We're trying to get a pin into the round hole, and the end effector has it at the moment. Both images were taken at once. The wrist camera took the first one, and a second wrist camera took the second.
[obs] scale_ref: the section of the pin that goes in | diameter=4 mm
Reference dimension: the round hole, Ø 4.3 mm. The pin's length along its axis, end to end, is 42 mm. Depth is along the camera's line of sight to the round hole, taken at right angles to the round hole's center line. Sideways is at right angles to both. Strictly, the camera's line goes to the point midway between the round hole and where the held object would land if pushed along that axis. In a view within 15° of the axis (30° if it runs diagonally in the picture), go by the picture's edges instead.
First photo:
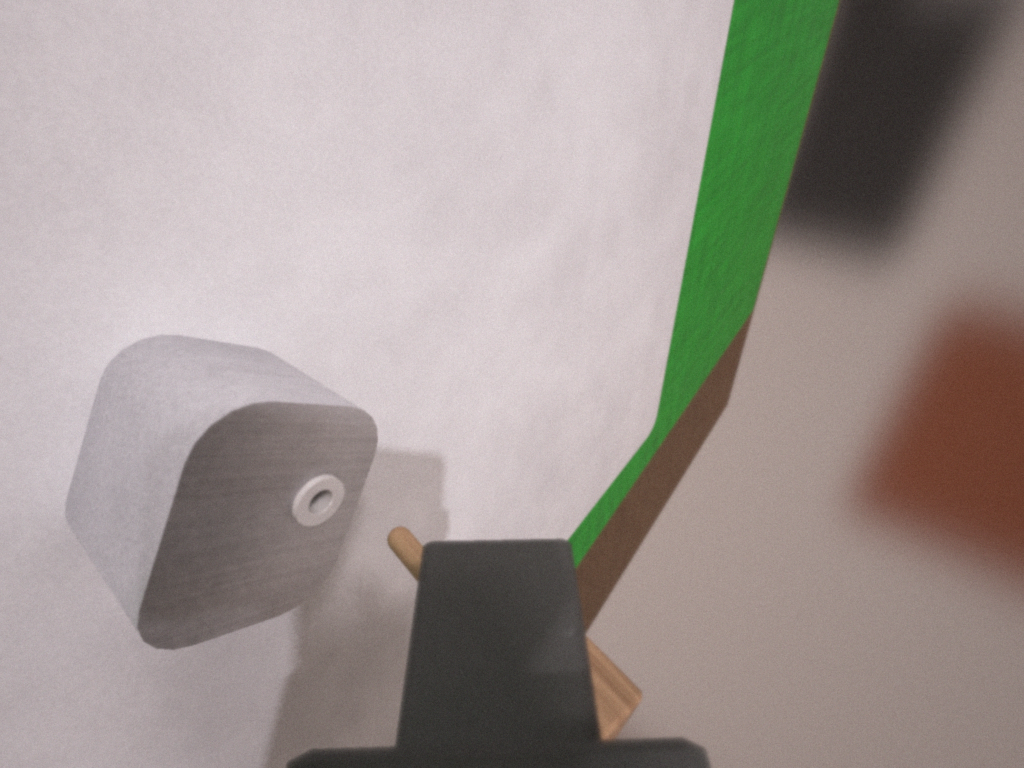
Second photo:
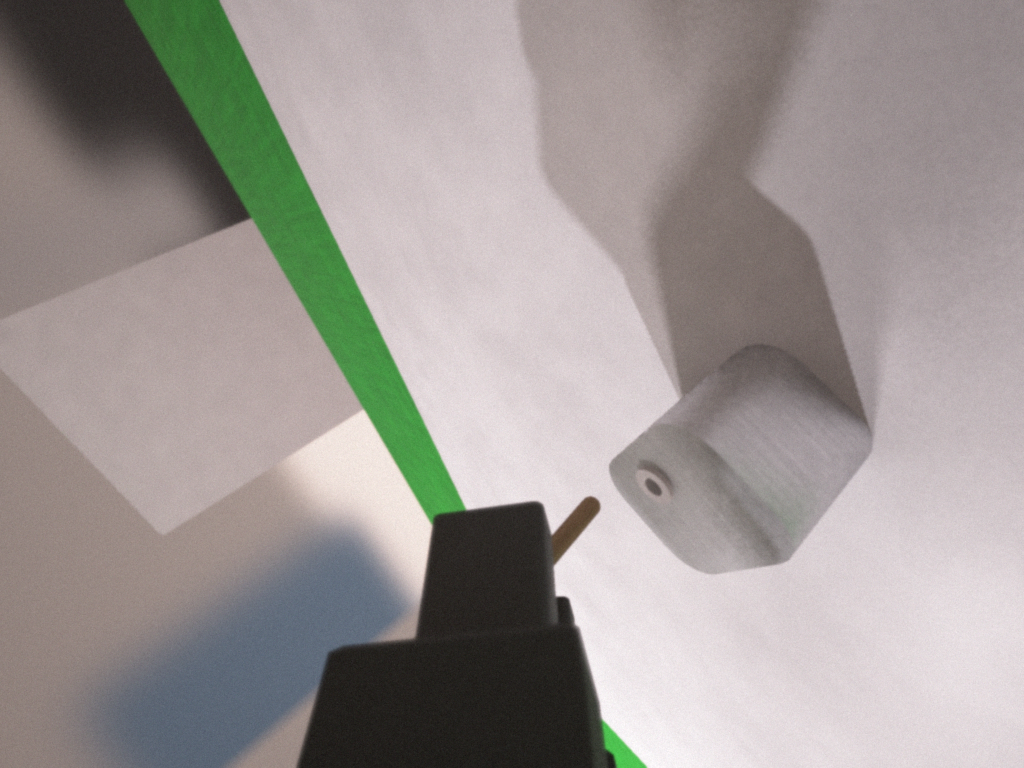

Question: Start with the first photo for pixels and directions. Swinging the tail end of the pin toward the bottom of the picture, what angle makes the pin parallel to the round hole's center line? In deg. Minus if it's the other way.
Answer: -9

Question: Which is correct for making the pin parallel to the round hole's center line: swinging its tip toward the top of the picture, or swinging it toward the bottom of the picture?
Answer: Down

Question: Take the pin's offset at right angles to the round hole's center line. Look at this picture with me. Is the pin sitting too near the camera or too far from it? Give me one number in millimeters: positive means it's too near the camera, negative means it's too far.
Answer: -4.7 mm

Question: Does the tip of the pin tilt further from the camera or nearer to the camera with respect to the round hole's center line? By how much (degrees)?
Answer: 0°
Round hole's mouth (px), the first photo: (321,502)
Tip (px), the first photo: (393,531)
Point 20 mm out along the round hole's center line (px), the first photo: (402,568)
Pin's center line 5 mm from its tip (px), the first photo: (410,551)
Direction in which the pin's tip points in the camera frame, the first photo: [-0.68, -0.48, 0.56]
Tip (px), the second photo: (596,499)
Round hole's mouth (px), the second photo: (652,486)
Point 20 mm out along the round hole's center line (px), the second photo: (587,549)
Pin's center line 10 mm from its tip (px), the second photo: (567,533)
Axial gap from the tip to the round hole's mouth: 11.7 mm
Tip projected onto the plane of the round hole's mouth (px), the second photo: (633,465)
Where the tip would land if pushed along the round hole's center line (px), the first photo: (349,497)
